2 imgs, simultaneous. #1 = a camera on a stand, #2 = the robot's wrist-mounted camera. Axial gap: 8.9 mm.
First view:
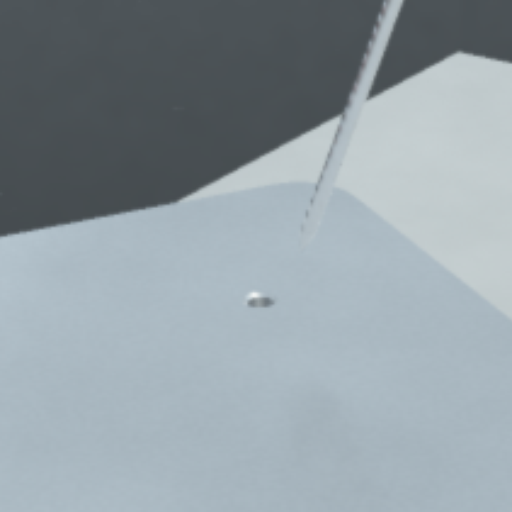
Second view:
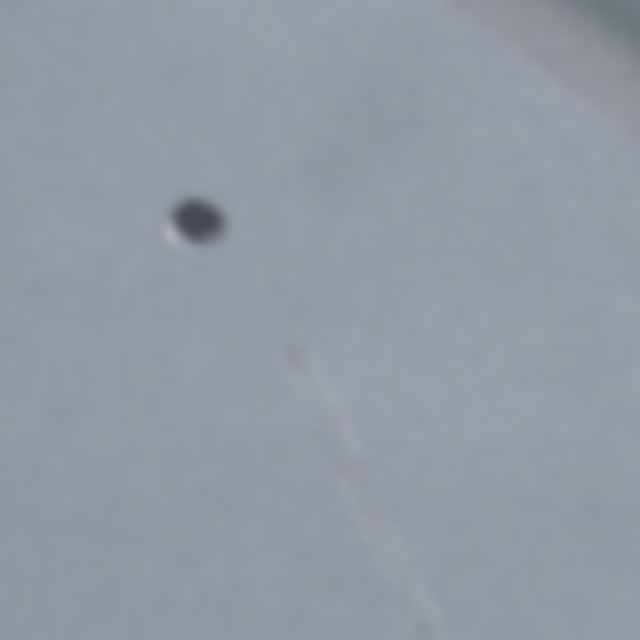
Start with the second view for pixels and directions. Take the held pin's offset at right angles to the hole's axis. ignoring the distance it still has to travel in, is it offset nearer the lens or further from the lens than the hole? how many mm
further from the lens, 2 mm

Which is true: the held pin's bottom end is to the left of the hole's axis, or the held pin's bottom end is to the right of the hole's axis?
right

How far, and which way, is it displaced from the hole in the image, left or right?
7 mm right

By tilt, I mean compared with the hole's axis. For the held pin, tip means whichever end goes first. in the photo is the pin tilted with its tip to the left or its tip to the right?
left

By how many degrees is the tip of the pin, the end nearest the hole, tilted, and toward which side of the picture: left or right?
19° to the left

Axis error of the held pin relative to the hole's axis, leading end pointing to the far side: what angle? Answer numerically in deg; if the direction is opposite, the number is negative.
5
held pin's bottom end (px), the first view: (300, 251)
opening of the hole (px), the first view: (260, 299)
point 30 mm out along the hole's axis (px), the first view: (255, 61)
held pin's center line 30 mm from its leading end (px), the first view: (383, 28)
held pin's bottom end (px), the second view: (290, 341)
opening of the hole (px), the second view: (195, 225)
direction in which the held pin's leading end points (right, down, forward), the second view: [-0.32, -0.62, 0.72]
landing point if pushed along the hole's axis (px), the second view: (302, 266)
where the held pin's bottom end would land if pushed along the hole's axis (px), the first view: (301, 321)

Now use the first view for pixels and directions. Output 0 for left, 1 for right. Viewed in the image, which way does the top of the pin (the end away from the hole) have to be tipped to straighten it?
0

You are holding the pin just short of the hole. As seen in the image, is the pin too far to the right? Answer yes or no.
Yes

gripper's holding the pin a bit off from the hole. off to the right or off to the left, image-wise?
to the right

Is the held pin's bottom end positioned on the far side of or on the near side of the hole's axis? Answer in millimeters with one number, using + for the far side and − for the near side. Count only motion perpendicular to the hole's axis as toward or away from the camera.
-6

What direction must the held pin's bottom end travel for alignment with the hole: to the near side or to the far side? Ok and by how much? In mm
far side, 6 mm
